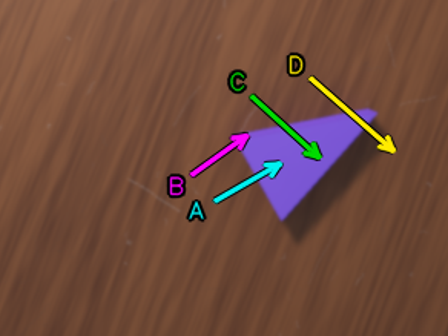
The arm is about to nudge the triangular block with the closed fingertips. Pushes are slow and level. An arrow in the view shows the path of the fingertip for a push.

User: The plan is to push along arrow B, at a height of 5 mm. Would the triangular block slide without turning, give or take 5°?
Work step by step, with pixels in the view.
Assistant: The push goes from [192, 174] to [246, 135].
In the view, it goes mostly right.
The center of mass is at [295, 155].
The push's line passes above the center of mass.
Pushing right, above the center of mass, turns it clockwise.
Answer: No.
